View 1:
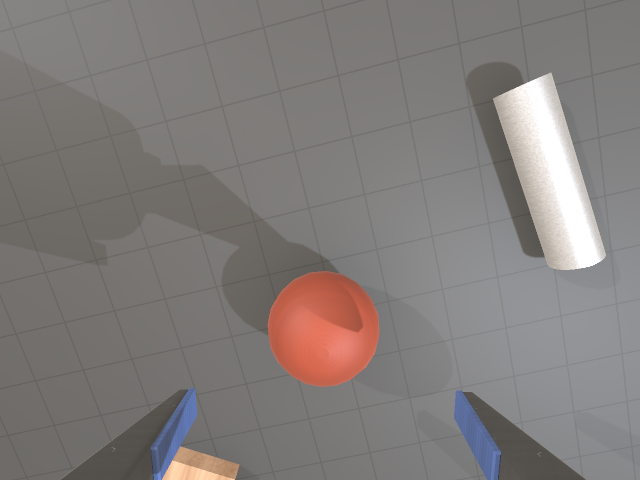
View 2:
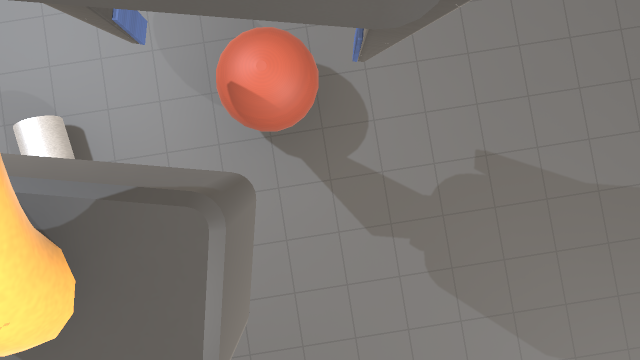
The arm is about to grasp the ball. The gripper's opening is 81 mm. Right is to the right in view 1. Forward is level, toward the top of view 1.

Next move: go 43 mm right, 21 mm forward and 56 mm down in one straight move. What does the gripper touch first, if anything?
The ball
